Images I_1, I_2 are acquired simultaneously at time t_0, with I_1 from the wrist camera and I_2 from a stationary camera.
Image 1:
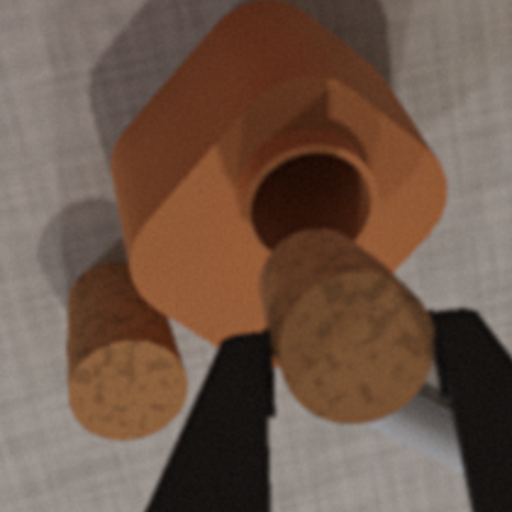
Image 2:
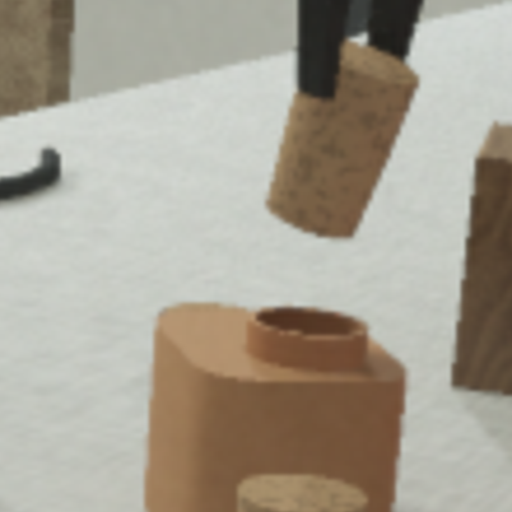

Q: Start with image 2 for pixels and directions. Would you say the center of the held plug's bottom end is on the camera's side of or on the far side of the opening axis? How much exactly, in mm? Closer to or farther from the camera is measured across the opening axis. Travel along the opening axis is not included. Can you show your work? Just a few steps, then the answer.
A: Image 2: leading end at (310, 219), opening at (308, 321)
Image 1: leading end at (315, 284), opening at (311, 208)
Let g be the gap along the axis, d the offset away from image 2's camera, and s the offset to the right in image 2
s ≈ -1.4 mm
In image 2 it looks 19.1 mm out along the axis: 0.97 g + 0.24 d = 19.1
In image 1 it looks -4.2 mm across the axis (right is positive): -0.99 d - 0.15 s = -4.2
Solving: g = 18.6 mm, d = 4.5 mm
Answer: 4.5 mm to the far side
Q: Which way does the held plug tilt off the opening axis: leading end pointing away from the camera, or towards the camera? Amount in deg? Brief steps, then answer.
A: If it were straight, the held plug would be seen about 78° from end-on
It's seen about 73° from end-on
Its tail end leans 78 - 73 = 5° towards the camera, so its leading end points away from the camera
Answer: 5 degrees away
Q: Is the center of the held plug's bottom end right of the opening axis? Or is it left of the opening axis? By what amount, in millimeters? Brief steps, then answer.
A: Leading end at (310, 219), opening at (308, 321)
Gap along the axis ≈ 18.5 mm
Pushed straight in, it lands at (302, 315)
Its miss has a component of 7.3 px left
Scale that way ≈ 5.29 px/mm
Offset = 7.3 / 5.29 = 1.4 mm
Answer: 1.4 mm left
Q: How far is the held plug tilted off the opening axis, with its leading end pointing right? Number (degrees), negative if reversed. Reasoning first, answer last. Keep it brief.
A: Leading end at (310, 219)
30 mm back along its center line: (361, 70)
If it were straight, that would be at (324, 57)
The difference has a component of 37.8 px right
At about 5.47 px/mm, that's 37.8 / 5.47 = 6.9 mm
Its tail end leans asin(6.9 / 30) = 13° that way, so its leading end points left
Answer: -13
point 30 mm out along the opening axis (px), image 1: (353, 300)
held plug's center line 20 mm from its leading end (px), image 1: (340, 322)
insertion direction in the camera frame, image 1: [-0.24, -0.43, 0.87]
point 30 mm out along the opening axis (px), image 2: (323, 163)
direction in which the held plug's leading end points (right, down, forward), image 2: [-0.35, 0.84, 0.41]
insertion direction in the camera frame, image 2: [-0.12, 0.93, 0.36]
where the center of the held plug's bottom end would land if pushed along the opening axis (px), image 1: (292, 228)
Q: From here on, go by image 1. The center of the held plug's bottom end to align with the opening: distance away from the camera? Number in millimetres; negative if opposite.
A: -2.1
